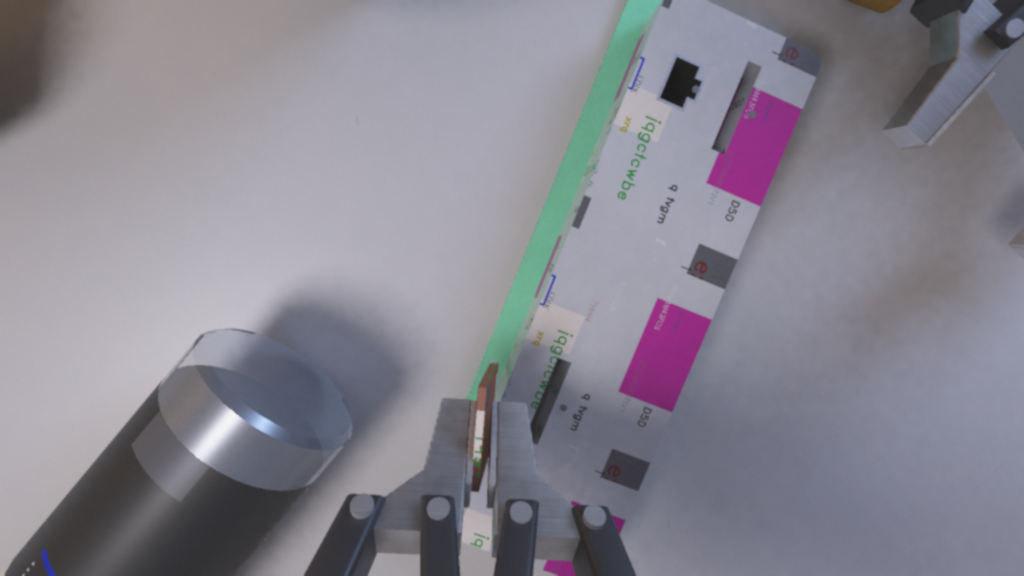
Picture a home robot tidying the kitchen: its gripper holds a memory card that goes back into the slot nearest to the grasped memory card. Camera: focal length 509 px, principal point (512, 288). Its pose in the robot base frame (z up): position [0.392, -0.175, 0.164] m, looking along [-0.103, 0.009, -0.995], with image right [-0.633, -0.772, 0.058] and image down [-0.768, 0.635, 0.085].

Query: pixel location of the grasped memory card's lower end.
(491, 401)
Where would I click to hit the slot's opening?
(547, 401)
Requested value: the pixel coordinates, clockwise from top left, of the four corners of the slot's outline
(557, 357), (571, 362), (537, 445), (523, 440)
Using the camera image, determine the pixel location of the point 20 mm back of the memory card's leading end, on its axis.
(484, 423)
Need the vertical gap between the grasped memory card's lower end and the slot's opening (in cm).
0.07
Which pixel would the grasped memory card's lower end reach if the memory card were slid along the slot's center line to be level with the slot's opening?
(491, 401)
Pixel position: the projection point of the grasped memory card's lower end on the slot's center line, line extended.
(547, 402)
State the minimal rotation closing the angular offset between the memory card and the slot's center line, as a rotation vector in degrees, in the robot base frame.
[3, -6, 0]
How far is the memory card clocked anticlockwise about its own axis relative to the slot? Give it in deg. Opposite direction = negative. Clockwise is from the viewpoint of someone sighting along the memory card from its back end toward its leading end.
17.3
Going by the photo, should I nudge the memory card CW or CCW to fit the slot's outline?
Nudge it 17.3° CW.
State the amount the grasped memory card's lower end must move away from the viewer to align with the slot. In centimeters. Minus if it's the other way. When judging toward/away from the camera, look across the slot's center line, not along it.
0.41
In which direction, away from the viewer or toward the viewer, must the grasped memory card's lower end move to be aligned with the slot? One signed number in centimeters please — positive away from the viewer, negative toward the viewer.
0.41
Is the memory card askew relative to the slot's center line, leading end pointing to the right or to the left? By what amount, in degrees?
5.7 deg right
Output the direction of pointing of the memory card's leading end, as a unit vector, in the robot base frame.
[-0.11, -0.06, -0.99]
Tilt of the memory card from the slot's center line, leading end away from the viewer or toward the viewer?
Away
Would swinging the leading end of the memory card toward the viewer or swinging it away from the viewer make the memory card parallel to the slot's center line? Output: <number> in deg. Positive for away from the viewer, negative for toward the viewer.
-4.0
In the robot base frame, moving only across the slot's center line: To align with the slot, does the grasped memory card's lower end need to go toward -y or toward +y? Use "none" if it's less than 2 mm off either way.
-y
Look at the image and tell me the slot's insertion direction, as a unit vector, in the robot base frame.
[0.00, 0.00, -1.00]
